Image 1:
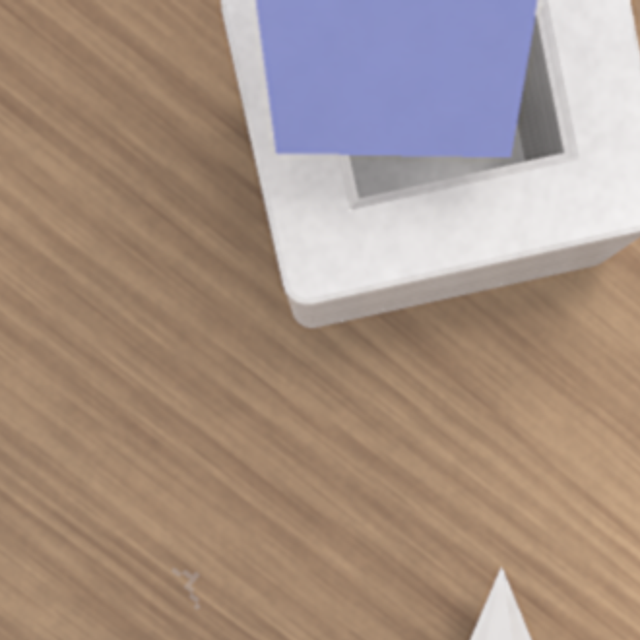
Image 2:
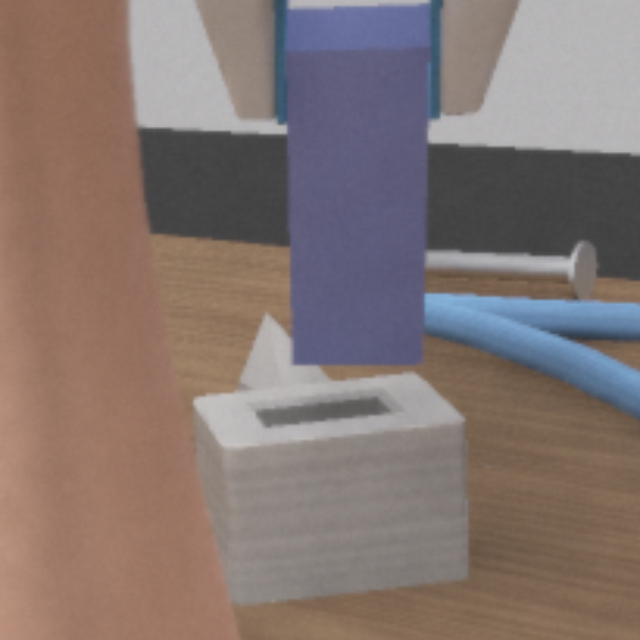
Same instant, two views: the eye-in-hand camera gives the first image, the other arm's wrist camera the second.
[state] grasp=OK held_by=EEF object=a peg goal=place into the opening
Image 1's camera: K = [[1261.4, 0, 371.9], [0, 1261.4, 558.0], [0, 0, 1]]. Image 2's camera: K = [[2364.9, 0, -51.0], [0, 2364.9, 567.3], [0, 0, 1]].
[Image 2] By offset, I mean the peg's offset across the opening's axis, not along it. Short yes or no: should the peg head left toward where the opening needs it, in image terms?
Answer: Yes

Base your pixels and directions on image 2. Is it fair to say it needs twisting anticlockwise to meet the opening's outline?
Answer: Yes

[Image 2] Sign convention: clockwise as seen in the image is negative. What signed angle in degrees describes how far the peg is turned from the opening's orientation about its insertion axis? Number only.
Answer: -14

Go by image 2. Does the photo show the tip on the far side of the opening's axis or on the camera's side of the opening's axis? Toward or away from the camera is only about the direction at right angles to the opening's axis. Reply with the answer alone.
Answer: Far side

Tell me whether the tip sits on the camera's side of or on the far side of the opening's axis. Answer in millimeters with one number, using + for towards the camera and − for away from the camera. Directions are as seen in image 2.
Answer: -1.2

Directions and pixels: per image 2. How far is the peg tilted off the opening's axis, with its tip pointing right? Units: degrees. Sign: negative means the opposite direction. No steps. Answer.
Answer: -2

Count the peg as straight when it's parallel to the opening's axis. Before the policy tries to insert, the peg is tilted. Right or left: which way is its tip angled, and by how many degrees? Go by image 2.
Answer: Left, 2 degrees

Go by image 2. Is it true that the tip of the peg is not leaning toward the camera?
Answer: Yes
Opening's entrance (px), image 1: (448, 104)
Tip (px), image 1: (394, 91)
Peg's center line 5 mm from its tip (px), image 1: (395, 44)
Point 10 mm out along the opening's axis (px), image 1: (461, 67)
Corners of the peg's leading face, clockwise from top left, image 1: (281, 27), (509, 30), (510, 157), (275, 153)
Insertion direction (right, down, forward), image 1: [-0.03, -0.09, 1.00]
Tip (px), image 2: (357, 341)
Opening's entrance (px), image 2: (324, 407)
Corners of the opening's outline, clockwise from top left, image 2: (253, 404), (377, 390), (397, 410), (269, 425)
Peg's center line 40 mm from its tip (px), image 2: (357, 68)
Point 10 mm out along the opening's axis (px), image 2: (321, 333)
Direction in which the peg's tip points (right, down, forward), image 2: [0.11, 0.76, 0.64]
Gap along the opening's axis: 8.4 mm
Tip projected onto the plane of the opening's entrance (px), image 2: (360, 403)
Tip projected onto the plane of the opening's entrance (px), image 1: (389, 120)
